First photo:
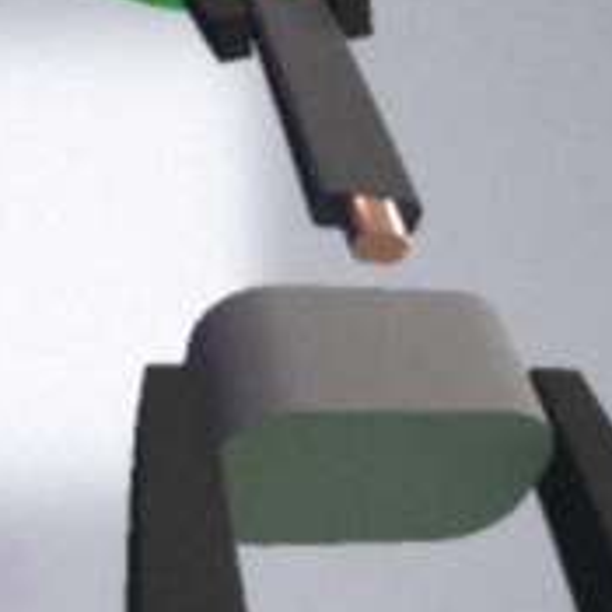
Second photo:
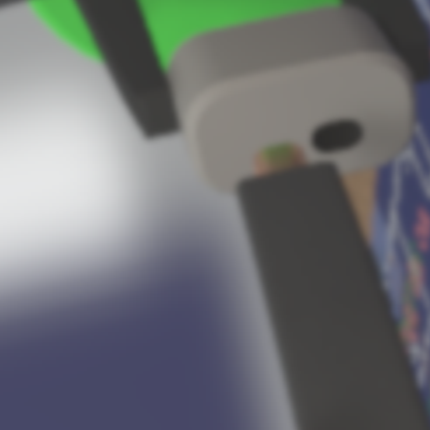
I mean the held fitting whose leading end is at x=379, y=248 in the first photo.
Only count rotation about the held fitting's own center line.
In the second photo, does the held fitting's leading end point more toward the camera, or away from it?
Away

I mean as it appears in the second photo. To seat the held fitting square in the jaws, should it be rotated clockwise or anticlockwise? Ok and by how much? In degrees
19.4 degrees clockwise
